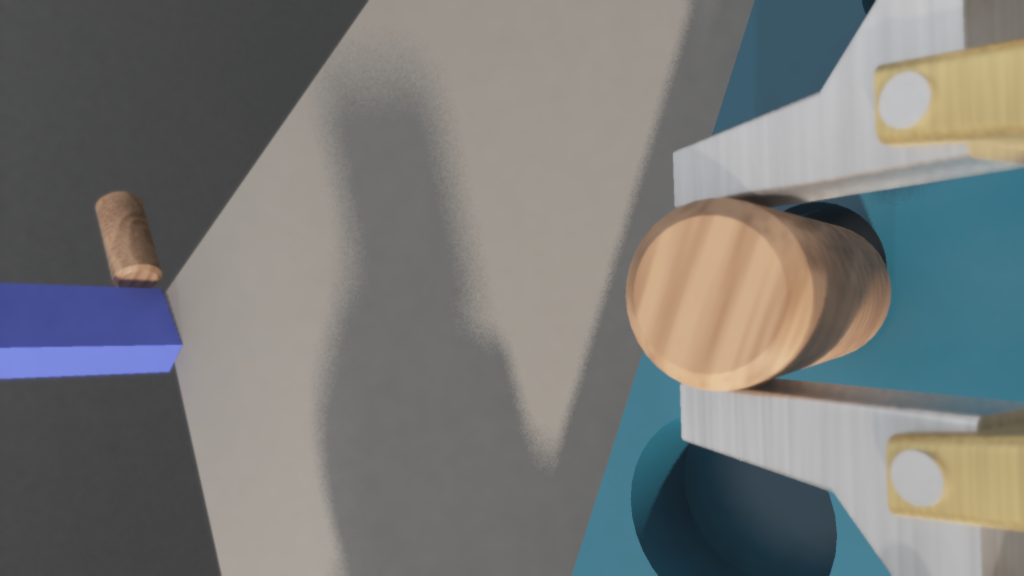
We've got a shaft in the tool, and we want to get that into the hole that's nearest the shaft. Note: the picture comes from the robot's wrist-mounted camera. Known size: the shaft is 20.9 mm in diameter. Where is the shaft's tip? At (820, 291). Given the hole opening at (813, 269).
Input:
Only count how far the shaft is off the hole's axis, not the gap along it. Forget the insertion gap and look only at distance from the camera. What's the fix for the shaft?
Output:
Move it away from the camera.

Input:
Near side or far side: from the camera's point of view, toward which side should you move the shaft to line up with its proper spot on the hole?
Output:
Far side

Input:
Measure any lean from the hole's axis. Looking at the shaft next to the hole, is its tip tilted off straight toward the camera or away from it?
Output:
Its tip is tilted off away from the camera.

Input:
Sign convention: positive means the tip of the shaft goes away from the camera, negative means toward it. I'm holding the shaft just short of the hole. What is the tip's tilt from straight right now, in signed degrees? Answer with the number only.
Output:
3
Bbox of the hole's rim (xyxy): [747, 202, 886, 337]
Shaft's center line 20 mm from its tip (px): (782, 292)
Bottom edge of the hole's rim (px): (810, 336)
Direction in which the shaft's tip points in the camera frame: [0.58, -0.01, 0.82]

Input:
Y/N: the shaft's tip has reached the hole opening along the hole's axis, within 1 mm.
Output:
Yes
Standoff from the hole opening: 0.5 mm
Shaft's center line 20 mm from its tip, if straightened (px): (776, 291)
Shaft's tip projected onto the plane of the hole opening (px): (821, 291)
